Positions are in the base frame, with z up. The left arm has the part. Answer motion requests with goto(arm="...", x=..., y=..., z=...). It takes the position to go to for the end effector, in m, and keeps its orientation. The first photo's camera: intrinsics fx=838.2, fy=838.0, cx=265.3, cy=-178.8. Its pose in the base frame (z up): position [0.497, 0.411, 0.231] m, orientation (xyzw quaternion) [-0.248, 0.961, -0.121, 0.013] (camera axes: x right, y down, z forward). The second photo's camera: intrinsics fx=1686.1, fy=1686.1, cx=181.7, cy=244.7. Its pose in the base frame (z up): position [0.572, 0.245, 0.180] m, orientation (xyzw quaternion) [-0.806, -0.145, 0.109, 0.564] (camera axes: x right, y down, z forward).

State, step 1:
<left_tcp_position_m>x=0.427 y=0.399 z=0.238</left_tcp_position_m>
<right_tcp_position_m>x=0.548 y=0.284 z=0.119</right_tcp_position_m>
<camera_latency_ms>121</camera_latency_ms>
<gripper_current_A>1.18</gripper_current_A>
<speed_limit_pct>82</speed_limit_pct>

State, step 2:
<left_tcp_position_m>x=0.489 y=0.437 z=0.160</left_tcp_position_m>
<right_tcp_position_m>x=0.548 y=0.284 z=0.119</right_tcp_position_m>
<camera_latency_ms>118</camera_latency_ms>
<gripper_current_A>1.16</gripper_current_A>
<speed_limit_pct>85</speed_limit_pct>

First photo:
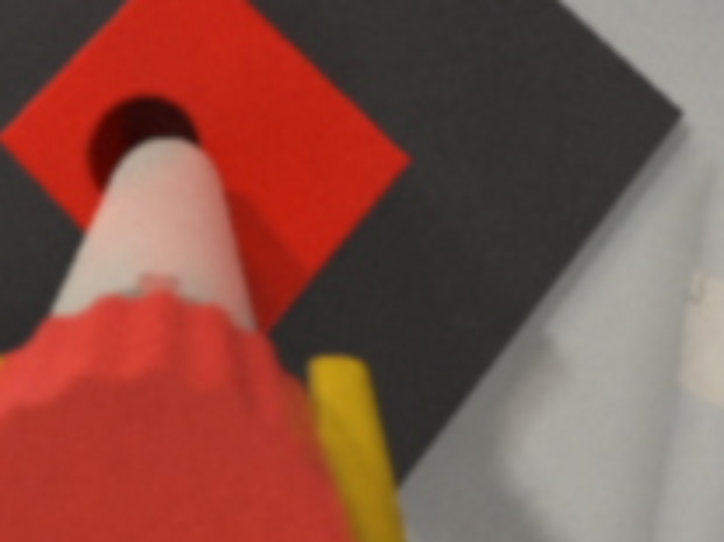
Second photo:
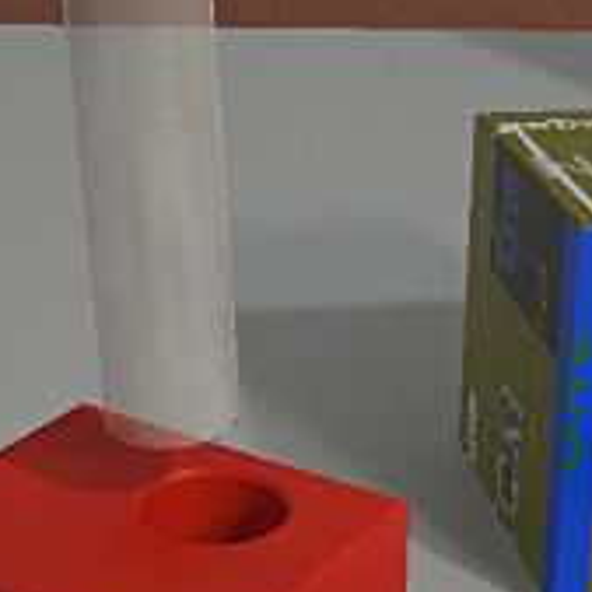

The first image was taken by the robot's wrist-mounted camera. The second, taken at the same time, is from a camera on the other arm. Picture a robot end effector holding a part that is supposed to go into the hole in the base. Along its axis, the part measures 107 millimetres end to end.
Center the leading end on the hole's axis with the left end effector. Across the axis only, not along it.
goto(arm="left", x=0.496, y=0.435, z=0.160)
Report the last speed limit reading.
85%
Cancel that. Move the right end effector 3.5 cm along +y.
goto(arm="right", x=0.548, y=0.319, z=0.119)
